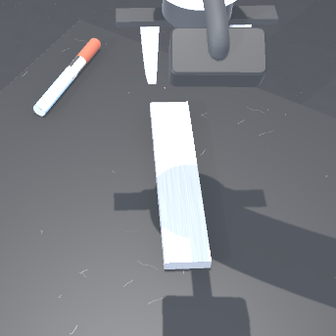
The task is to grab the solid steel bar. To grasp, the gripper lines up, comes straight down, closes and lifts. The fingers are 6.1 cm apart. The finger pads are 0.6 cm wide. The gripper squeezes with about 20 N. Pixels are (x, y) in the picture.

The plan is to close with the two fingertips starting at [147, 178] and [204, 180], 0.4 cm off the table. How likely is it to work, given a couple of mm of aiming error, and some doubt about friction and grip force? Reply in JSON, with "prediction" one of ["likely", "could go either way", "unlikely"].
{"prediction": "likely"}
